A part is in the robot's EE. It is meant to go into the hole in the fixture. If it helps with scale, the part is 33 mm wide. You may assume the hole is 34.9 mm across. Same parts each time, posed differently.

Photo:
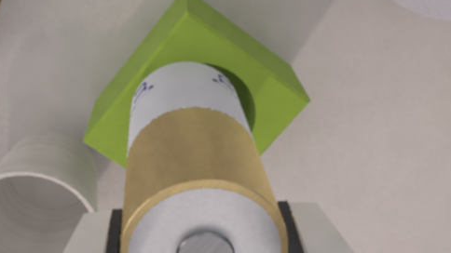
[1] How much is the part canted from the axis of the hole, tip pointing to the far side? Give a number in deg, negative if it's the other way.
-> 0

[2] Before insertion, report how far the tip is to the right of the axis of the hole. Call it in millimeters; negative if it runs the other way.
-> -4
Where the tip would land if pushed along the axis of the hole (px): (185, 110)

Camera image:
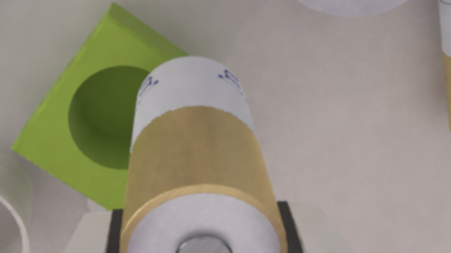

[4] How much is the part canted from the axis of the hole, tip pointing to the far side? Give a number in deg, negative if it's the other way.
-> -9

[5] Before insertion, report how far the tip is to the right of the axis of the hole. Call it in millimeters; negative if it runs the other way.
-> 21
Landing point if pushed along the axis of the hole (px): (189, 97)

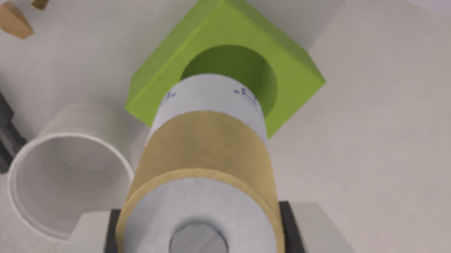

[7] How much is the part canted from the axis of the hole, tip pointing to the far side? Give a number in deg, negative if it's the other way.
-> 7

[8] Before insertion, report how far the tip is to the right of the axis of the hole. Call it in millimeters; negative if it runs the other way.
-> -8
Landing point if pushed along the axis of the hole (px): (206, 90)

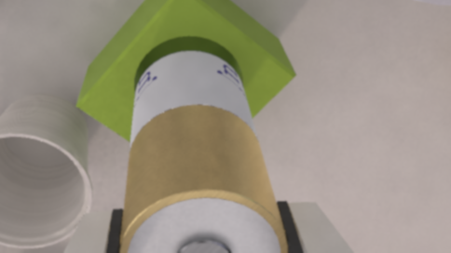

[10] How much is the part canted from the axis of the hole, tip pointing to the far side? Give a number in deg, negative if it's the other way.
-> 0

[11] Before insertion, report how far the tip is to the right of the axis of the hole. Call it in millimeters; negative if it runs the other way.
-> 0
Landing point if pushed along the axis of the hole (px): (188, 84)

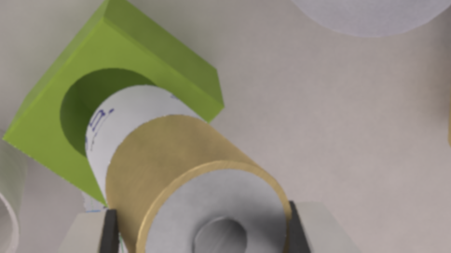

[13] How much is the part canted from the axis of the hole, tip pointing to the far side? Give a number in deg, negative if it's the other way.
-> 14

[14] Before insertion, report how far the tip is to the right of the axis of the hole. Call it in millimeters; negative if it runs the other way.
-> 8
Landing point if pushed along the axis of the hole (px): (140, 125)

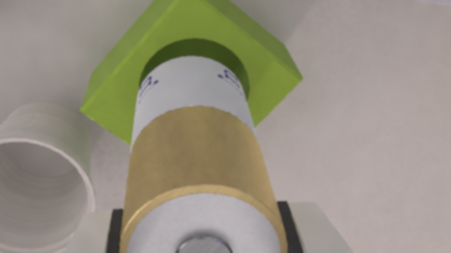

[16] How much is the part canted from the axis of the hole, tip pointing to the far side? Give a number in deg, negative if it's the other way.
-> 0

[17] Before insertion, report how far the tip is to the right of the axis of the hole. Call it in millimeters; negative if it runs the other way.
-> -1
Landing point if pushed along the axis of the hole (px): (190, 95)

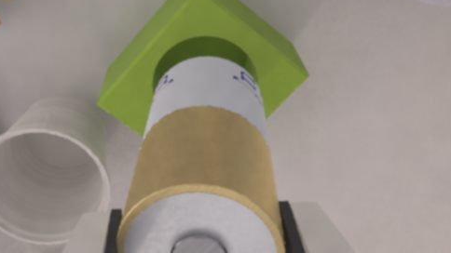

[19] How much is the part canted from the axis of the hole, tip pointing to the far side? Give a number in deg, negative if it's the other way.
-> 0

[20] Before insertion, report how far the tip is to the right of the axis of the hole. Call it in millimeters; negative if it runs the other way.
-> 0
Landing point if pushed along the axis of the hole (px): (205, 84)

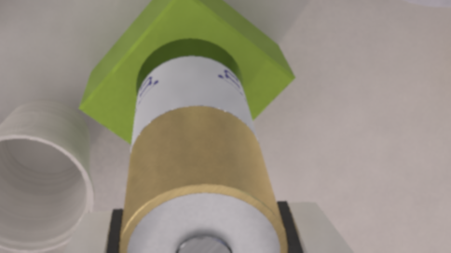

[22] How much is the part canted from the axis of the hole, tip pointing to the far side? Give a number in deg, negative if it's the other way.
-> 0

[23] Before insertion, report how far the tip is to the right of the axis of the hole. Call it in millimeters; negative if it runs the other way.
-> 0
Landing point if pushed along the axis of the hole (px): (189, 88)
